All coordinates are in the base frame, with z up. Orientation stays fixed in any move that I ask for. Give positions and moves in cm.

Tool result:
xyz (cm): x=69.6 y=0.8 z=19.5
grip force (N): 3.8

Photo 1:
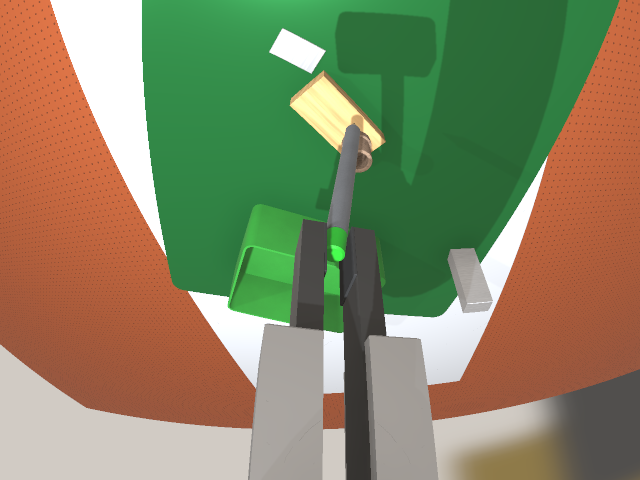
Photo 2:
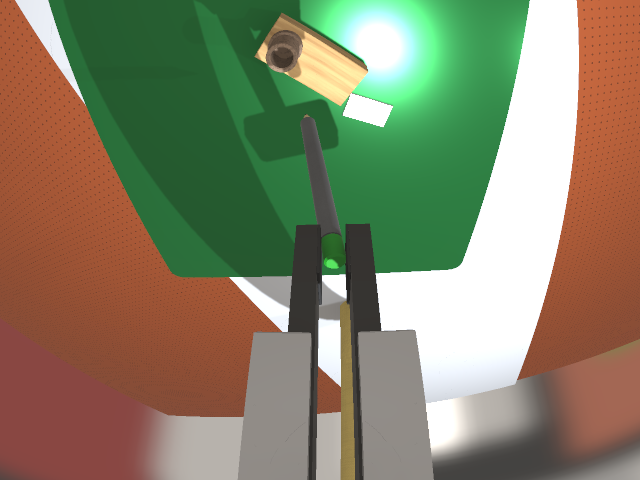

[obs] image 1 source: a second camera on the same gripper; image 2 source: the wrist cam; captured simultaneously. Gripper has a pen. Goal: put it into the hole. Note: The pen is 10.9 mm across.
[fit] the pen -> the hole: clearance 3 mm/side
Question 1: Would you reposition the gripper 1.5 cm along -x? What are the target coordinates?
x=68.1 y=0.8 z=19.5
